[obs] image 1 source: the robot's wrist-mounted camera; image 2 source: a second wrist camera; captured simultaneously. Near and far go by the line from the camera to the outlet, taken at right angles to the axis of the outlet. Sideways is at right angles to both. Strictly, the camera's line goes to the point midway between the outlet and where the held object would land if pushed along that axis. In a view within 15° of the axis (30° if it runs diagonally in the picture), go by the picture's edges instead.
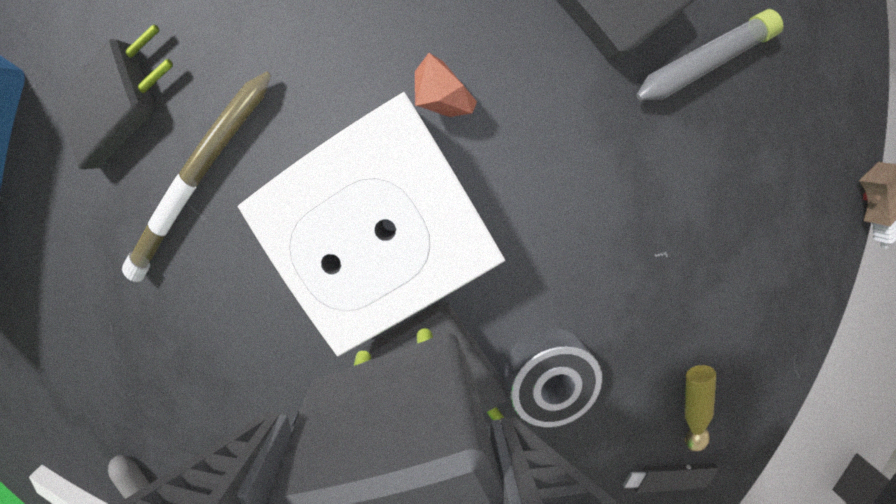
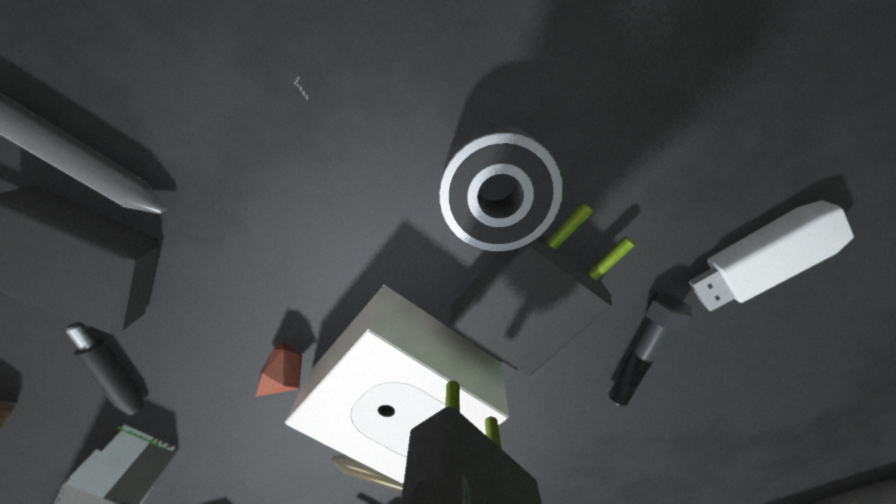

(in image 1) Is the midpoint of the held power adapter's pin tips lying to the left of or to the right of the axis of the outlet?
right

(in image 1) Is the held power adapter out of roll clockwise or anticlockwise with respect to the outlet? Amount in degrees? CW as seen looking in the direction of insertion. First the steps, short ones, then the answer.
Across its tip, its midline runs from (357, 358) to (431, 332)
Matched to the outlet, that would run from (361, 364) to (428, 326)
So it's rolled about 10° clockwise
=> 10° clockwise

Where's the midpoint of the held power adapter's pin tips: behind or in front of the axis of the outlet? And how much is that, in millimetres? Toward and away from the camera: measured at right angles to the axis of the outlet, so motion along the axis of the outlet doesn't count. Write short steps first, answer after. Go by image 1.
Image 1: tip at (393, 346), outlet at (357, 247)
Image 2: tip at (472, 402), outlet at (408, 423)
Let g be the gap along the axis, d the offset away from image 1's camera, and s the offset to the right in image 1
s ≈ 20.6 mm
In image 1 it looks 13.9 mm out along the axis: 0.27 g + 0.91 d - 0.32 s = 13.9
In image 2 it looks -8.1 mm out along the axis: 0.78 g - 0.04 d - 0.62 s = -8.1
Solving: g = 7.0 mm, d = 20.4 mm
=> 20.4 mm behind

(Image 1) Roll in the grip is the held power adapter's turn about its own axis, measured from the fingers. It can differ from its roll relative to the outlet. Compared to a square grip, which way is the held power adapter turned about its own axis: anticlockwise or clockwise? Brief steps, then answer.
Across its tip, its midline runs from (357, 358) to (431, 332)
Square in the fingers, that would run from (353, 346) to (434, 345)
So it's rolled about 21° anticlockwise
=> anticlockwise

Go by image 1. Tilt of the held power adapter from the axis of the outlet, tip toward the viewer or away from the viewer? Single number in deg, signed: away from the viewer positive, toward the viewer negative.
-1

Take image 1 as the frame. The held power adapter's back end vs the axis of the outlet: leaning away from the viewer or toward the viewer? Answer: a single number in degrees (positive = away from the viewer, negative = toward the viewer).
+1
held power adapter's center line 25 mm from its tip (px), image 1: (389, 395)
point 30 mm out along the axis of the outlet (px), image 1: (331, 275)
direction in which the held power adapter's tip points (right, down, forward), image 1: [-0.08, -0.24, 0.97]
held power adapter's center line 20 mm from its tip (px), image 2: (475, 460)
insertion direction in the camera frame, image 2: [0.03, -0.44, 0.90]
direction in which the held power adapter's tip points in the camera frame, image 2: [0.01, -0.39, 0.92]
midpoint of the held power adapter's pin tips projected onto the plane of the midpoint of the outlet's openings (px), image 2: (471, 385)
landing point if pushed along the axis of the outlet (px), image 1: (396, 336)
